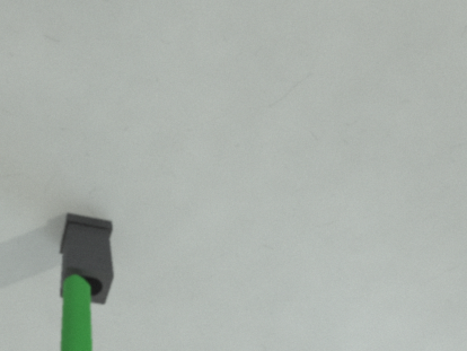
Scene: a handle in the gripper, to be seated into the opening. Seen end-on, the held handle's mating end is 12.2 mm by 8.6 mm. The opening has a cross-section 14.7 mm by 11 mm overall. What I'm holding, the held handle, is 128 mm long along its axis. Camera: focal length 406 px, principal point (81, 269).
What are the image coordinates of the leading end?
(76, 280)

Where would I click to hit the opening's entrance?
(86, 286)

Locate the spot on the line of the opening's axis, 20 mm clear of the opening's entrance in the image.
(86, 316)

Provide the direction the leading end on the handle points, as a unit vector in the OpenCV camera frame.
[-0.01, -0.58, 0.81]

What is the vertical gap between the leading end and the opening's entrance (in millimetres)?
2.0 mm

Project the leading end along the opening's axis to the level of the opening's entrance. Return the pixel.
(76, 277)

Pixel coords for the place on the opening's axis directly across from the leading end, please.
(86, 289)

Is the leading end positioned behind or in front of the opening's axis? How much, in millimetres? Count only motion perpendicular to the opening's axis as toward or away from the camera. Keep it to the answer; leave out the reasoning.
in front, 4.6 mm

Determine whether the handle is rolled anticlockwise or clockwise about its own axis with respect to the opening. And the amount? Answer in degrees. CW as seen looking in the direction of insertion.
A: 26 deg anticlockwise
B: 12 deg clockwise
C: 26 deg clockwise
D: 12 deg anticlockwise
C

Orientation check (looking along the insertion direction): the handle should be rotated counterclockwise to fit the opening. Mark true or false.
True

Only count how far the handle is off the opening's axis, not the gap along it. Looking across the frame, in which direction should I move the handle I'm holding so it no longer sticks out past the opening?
To the right.

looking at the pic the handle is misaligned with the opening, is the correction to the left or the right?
to the right

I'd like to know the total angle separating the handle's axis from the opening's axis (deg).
0 deg
